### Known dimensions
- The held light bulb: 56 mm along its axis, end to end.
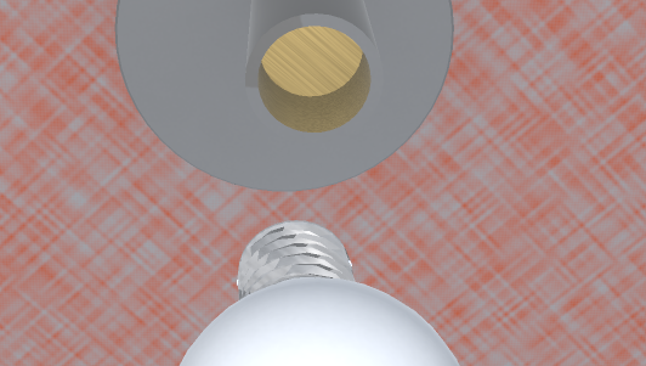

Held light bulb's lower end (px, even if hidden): [293, 268]
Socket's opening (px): [314, 80]
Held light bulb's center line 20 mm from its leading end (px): [305, 347]
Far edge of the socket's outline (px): [317, 132]
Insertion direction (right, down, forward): [-0.03, -0.33, 0.94]
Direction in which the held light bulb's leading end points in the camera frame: [-0.09, -0.33, 0.94]
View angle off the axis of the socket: 20°
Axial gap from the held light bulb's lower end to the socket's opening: 25.5 mm
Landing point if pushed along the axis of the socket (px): [291, 192]
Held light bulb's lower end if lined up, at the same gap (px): [320, 141]
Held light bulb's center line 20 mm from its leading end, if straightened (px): [296, 347]
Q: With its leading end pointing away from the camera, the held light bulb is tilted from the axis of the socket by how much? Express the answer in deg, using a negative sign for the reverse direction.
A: 0
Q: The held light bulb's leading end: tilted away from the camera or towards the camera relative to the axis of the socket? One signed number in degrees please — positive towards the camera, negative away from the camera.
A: 0
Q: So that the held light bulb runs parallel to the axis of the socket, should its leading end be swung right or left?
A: Right
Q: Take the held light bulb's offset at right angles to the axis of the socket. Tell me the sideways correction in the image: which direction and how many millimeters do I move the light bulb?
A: Right, 4.9 mm
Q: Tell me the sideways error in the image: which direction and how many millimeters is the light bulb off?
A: Left, 4.9 mm
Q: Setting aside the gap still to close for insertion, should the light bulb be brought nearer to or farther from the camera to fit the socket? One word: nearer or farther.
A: nearer
